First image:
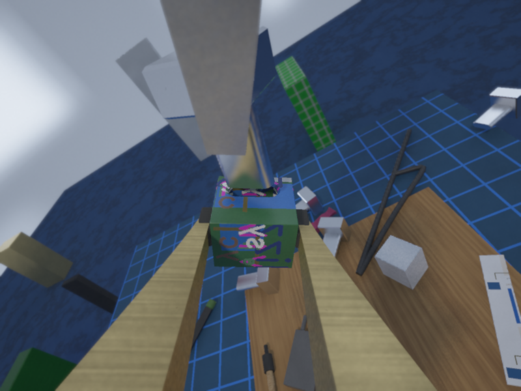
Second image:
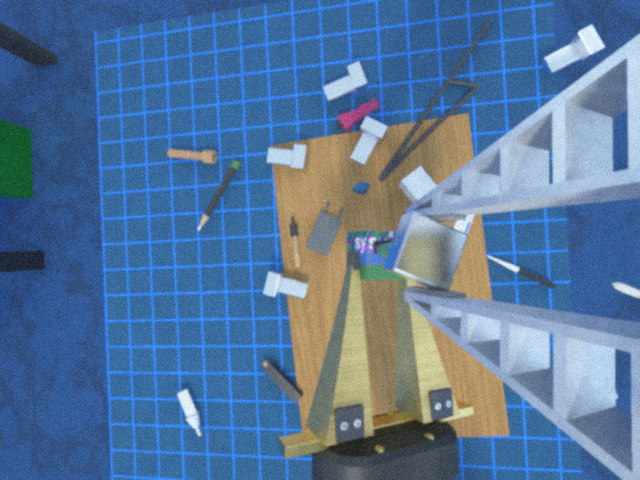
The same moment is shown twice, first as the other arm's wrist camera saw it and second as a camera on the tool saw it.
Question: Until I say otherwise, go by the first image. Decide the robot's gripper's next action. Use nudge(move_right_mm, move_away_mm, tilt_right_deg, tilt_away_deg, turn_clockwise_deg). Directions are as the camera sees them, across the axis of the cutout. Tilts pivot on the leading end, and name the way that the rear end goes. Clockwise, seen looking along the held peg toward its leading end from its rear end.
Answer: nudge(1.0, 4.4, 15, -2, -20)

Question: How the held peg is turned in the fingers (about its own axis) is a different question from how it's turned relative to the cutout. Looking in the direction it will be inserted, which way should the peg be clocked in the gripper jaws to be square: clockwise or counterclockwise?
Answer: Counterclockwise

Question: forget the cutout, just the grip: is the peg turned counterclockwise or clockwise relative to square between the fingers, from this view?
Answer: clockwise
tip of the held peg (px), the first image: (250, 183)
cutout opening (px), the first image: (253, 189)
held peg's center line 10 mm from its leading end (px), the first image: (243, 161)
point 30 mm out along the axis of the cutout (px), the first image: (254, 121)
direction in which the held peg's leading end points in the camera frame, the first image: [0.23, 0.77, 0.59]
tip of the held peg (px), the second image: (392, 253)
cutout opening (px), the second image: (387, 246)
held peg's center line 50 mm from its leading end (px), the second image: (432, 251)
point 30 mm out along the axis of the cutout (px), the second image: (420, 245)
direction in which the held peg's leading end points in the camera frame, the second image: [-0.14, 0.06, 0.99]
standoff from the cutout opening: 6.3 mm
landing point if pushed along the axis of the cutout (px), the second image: (386, 253)
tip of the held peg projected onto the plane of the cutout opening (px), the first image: (250, 195)

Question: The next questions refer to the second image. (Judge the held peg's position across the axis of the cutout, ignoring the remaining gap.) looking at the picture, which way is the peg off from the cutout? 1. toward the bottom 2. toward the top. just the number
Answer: 1

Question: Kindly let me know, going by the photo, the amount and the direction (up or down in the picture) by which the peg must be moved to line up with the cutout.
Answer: Up, 4.4 mm
